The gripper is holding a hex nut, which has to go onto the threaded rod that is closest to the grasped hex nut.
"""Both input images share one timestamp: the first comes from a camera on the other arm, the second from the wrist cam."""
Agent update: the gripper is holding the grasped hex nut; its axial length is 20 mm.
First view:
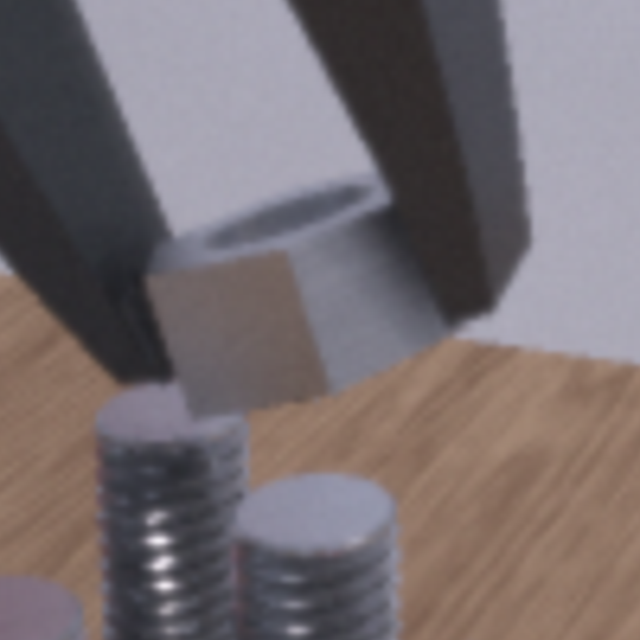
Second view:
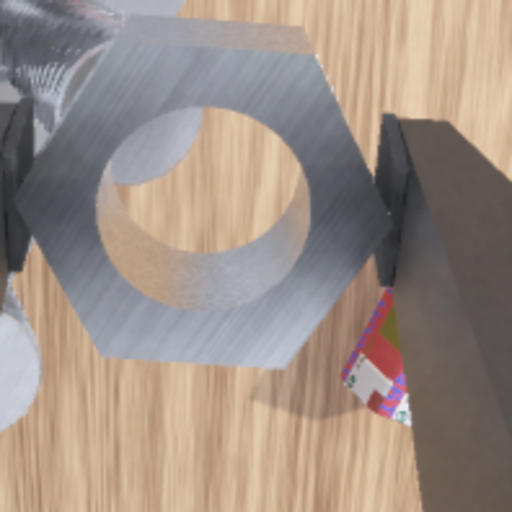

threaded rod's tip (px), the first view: (314, 508)
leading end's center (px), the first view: (332, 355)
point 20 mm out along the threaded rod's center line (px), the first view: (312, 376)
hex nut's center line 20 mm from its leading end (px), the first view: (288, 218)
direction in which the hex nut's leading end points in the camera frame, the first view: [0.28, 0.95, 0.10]
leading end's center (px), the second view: (205, 164)
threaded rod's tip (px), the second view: (131, 113)
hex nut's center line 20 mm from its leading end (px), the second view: (203, 210)
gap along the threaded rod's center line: 24.2 mm
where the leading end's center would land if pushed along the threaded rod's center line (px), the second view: (155, 119)
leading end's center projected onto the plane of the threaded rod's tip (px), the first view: (334, 516)
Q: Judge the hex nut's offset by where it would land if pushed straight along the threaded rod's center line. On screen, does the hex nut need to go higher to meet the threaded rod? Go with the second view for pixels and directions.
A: Yes
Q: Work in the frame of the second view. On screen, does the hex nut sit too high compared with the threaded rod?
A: No
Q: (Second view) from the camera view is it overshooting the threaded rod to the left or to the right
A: to the right
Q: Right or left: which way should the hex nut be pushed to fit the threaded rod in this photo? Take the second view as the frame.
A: It should be pushed to the left.
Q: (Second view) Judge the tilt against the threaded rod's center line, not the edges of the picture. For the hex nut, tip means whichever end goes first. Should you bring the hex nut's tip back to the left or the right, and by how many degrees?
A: The left, 19°
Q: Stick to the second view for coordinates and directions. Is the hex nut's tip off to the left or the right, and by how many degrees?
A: The right, 19°
